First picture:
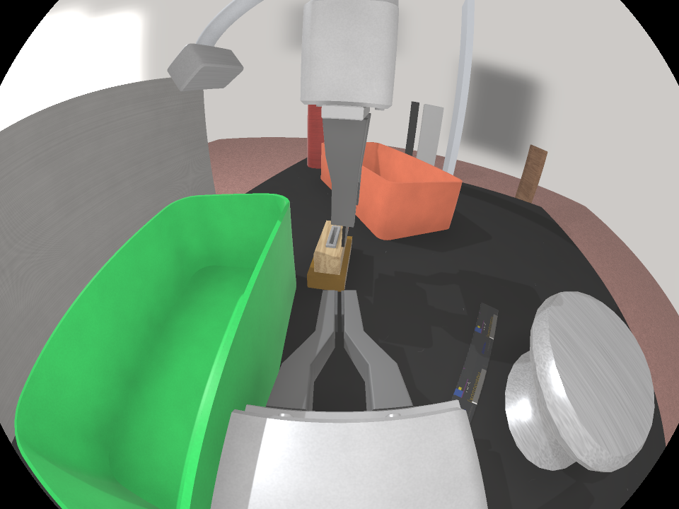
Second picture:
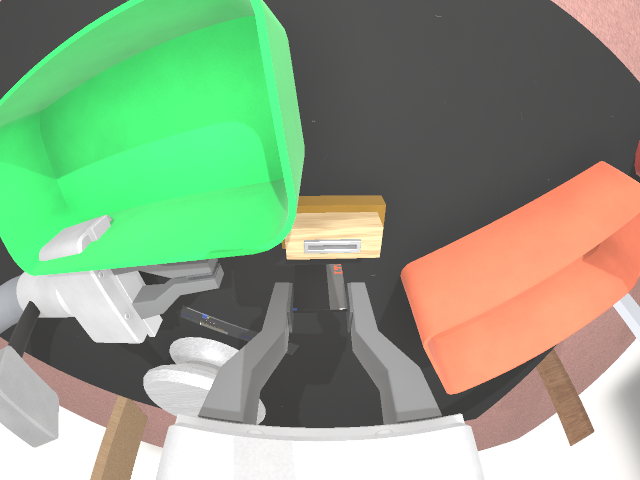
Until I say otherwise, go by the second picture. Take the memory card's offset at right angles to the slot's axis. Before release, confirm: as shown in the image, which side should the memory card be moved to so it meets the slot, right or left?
Right
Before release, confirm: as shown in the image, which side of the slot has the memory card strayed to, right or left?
Left
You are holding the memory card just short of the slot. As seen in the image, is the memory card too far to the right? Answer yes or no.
No
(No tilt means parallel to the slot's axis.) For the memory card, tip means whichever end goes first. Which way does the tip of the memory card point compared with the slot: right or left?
Left
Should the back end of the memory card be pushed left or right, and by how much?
Left, 1.5°
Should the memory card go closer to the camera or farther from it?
Closer
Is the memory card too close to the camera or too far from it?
Too far
